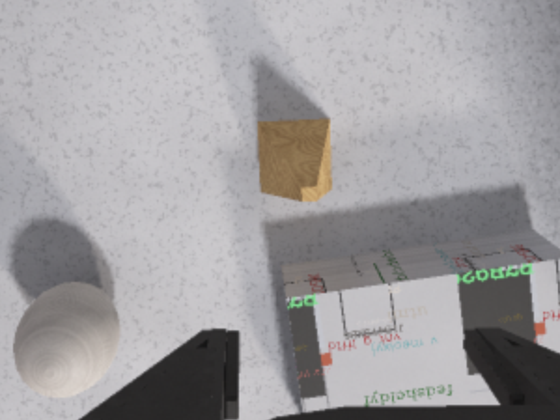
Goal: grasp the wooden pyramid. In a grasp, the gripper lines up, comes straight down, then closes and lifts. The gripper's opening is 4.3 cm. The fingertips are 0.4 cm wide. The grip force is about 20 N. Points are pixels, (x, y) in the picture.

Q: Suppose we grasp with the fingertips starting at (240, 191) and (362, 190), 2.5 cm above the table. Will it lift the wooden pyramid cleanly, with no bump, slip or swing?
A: Yes
